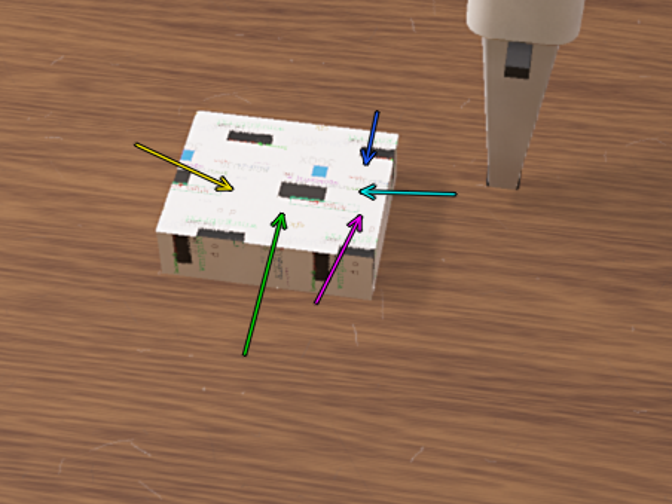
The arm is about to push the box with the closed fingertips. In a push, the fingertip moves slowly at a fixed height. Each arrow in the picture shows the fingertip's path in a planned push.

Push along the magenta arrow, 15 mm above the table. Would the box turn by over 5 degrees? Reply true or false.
true
